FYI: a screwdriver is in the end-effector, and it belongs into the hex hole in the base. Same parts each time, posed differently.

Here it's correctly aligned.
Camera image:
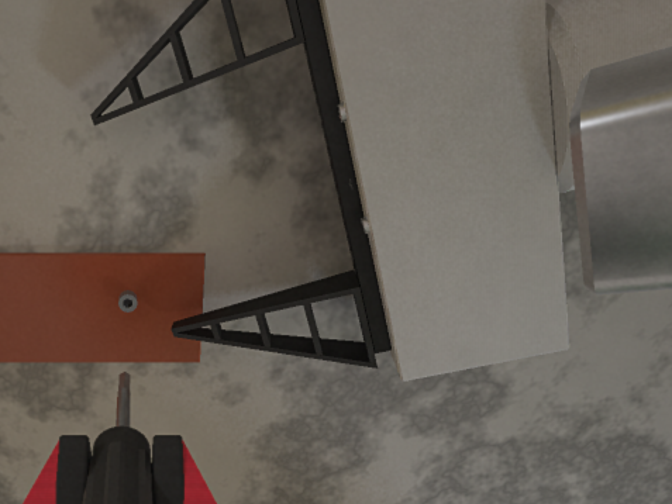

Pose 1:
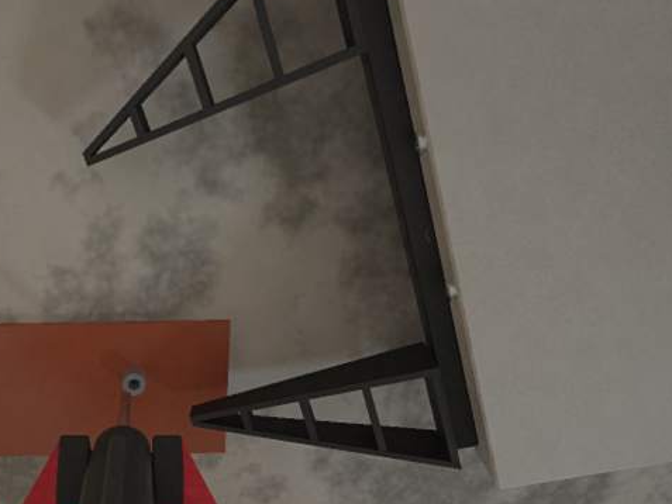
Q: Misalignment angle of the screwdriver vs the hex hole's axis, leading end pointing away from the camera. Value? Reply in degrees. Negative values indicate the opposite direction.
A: 6
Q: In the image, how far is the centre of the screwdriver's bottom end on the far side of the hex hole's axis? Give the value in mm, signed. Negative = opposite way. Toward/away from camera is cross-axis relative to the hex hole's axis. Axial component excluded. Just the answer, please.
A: -0.8
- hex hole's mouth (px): (134, 384)
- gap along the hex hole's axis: 10.0 mm

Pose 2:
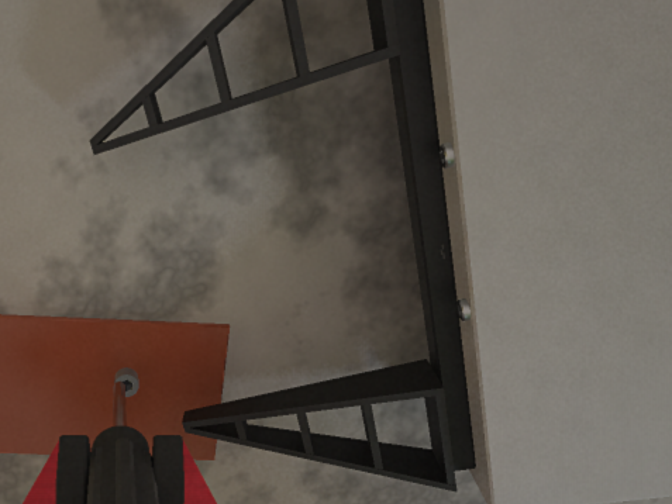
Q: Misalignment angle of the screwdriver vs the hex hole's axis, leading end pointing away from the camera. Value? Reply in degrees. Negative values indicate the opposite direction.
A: 2
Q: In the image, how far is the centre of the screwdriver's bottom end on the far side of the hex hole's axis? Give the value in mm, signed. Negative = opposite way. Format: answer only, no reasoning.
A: -1.4
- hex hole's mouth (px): (126, 385)
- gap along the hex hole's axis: 3.4 mm

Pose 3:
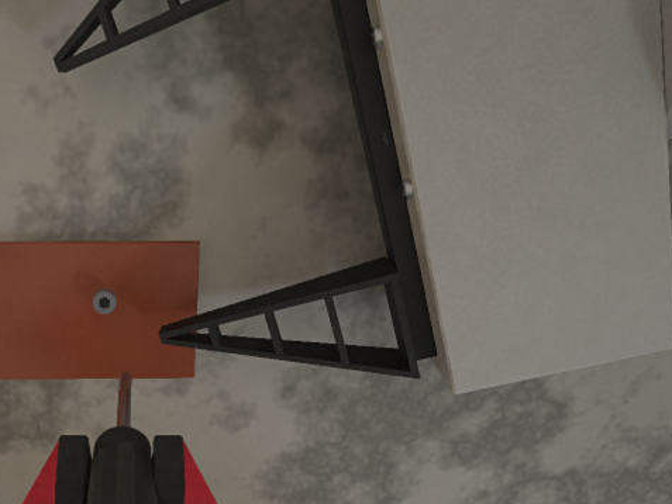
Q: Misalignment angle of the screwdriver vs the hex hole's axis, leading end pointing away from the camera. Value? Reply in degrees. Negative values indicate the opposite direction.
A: -4
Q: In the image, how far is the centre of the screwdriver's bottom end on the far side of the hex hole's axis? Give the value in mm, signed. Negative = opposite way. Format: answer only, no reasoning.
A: 15.1
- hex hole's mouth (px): (104, 303)
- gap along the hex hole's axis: 21.1 mm

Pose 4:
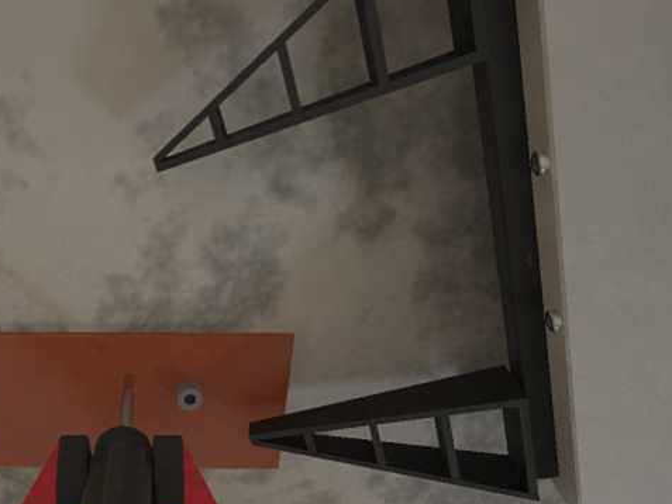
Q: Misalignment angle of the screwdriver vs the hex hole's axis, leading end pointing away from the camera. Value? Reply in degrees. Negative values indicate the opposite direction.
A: 0
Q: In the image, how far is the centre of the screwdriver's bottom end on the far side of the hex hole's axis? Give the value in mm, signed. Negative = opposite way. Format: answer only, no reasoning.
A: -8.0
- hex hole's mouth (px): (190, 399)
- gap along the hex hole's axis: 0.2 mm

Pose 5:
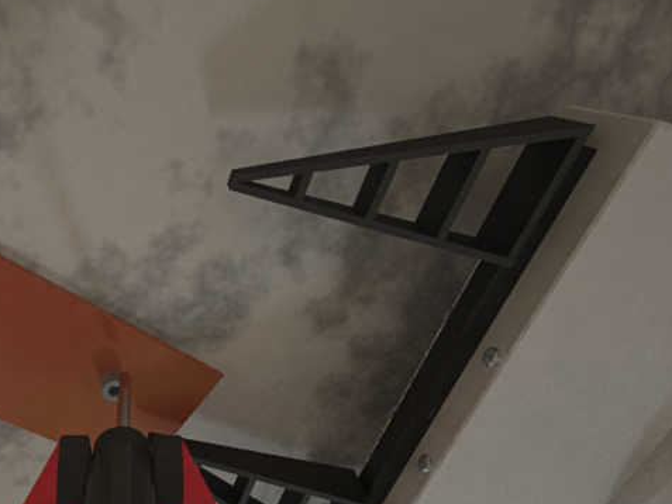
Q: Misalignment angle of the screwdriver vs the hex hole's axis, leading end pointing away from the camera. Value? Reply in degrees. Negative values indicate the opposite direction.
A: 9
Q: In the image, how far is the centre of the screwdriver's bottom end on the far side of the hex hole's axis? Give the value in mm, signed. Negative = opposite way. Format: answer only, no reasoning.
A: -4.4
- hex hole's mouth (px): (114, 391)
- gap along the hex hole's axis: 0.4 mm

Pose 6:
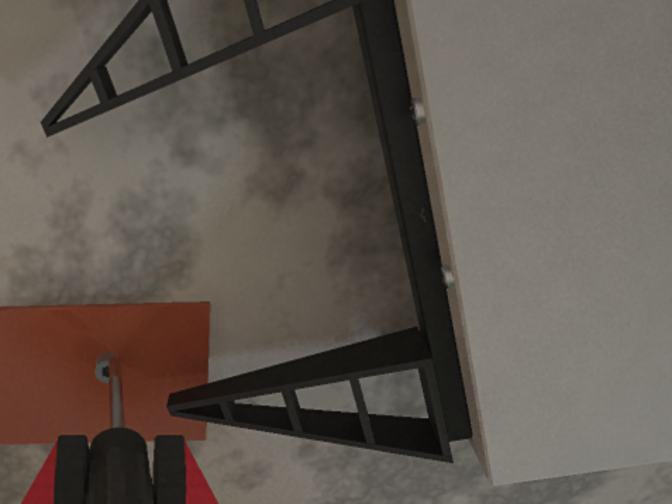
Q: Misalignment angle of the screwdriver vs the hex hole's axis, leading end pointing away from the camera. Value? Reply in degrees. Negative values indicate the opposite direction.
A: -6
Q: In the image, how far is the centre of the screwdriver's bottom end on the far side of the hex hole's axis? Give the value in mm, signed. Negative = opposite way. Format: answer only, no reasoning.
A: -4.5
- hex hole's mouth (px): (107, 372)
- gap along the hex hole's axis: 1.5 mm

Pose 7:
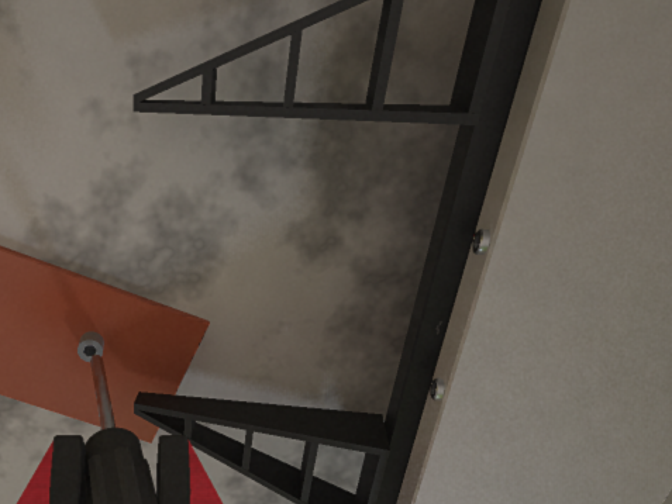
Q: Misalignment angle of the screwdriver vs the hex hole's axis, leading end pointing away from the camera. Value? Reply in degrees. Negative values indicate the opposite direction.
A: -2
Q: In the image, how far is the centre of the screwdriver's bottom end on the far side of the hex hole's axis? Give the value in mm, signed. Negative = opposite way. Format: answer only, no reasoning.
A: 0.4
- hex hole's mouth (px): (90, 351)
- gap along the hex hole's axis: 3.1 mm
